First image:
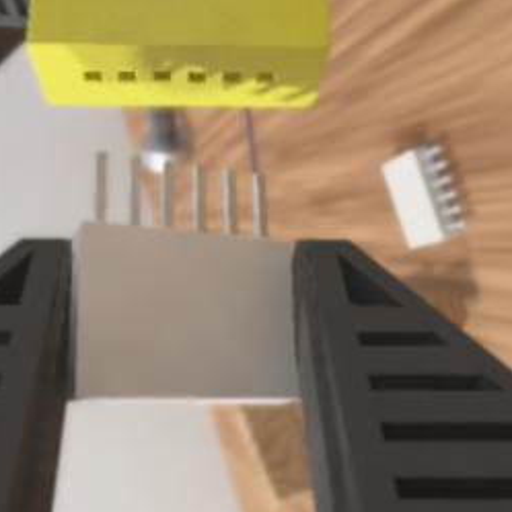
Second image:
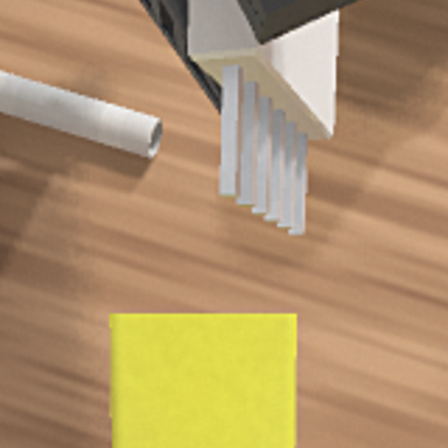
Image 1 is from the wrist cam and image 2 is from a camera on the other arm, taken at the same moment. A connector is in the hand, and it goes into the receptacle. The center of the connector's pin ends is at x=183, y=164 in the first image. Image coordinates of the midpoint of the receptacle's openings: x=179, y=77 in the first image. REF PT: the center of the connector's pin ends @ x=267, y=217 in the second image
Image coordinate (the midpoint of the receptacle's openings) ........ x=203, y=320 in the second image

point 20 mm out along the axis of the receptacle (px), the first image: x=178, y=267
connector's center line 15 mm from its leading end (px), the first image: x=185, y=305
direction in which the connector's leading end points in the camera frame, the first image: [-0.02, -0.96, 0.28]
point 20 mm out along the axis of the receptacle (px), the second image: x=203, y=33
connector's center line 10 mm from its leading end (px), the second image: x=271, y=74
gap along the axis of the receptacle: 7.4 mm
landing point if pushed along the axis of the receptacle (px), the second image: x=266, y=320
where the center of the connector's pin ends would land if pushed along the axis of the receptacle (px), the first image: x=183, y=101
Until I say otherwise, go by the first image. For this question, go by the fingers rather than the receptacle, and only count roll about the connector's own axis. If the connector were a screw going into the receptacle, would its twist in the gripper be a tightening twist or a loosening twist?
It would be a tightening twist of 20.0 degrees.
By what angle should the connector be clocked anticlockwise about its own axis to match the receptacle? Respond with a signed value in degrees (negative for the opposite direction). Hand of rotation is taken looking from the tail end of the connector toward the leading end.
20.0
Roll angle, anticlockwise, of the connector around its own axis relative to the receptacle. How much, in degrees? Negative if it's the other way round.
-20.0
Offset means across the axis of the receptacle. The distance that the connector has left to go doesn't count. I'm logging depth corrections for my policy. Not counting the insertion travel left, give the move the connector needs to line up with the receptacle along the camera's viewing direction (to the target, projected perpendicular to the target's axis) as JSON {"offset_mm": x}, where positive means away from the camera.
{"offset_mm": -4.7}
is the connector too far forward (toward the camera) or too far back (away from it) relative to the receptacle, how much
too far back, 4.7 mm
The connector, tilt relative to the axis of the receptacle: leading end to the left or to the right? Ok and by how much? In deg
1.0° left
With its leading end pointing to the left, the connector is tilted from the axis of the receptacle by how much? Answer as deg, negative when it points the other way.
1.0
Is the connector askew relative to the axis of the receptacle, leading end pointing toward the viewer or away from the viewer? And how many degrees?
1.3° toward
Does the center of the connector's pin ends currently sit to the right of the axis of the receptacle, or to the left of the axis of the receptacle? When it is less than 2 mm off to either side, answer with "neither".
neither
